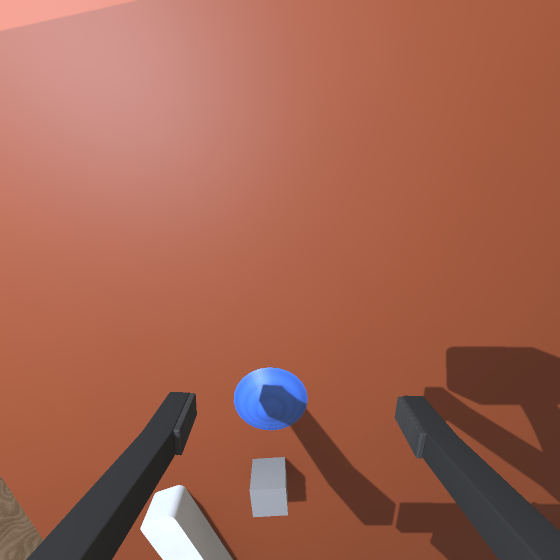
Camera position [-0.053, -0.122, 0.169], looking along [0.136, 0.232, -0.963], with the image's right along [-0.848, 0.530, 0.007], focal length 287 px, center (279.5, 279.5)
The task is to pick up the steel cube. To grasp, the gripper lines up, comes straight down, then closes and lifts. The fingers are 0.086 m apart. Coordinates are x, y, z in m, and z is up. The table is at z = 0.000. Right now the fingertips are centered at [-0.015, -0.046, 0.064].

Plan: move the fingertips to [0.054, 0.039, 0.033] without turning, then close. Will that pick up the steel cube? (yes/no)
no

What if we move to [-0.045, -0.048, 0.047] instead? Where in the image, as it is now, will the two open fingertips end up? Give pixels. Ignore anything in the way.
[255, 346] and [436, 349]

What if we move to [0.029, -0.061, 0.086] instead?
[59, 468] and [294, 471]

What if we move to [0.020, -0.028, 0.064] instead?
[158, 466] and [344, 468]

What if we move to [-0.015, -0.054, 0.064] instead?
[185, 388] and [386, 392]

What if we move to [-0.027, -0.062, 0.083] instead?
[181, 390] and [426, 394]

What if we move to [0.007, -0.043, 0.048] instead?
[172, 405] and [345, 407]
